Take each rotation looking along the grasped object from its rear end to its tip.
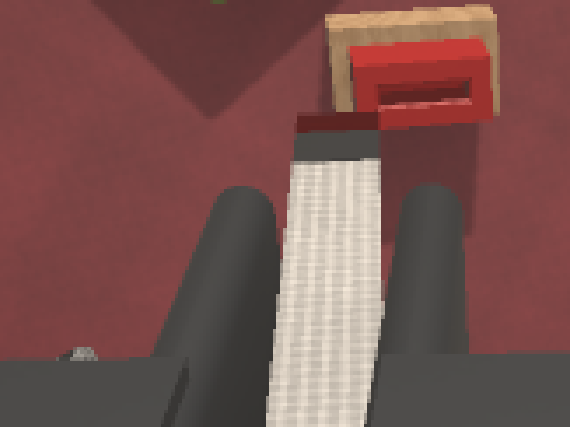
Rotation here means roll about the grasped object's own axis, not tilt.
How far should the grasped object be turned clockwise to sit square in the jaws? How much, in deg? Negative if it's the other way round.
0
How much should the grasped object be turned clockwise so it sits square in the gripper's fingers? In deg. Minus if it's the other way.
0
